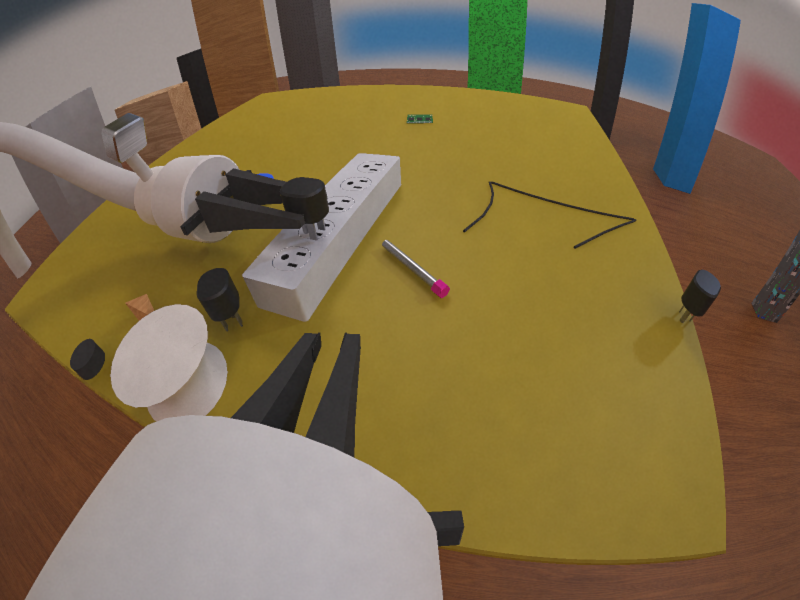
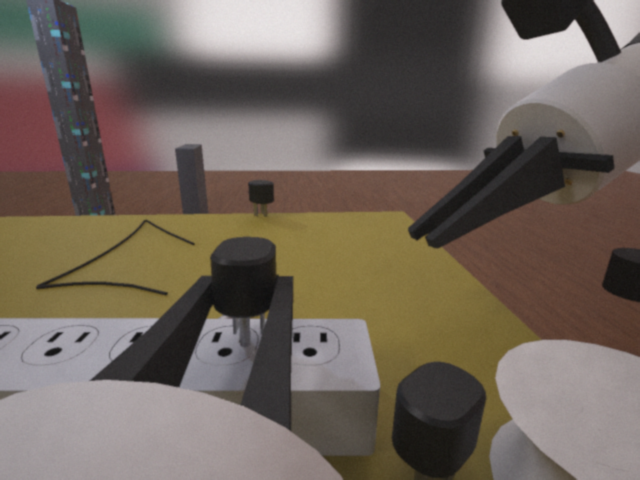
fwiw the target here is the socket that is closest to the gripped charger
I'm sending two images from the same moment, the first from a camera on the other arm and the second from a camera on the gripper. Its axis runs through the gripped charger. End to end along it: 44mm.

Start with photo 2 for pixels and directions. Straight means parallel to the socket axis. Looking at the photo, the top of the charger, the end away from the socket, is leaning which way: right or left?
right
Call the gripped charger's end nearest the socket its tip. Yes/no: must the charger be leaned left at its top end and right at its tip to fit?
yes
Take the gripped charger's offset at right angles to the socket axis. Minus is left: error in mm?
9.0 mm
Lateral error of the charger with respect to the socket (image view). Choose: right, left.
Right
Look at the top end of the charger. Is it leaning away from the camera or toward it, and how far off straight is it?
Away from the camera, 2 degrees
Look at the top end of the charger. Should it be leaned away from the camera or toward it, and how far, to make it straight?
Toward the camera, 2 degrees
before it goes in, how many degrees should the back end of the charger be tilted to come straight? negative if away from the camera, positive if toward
+2°
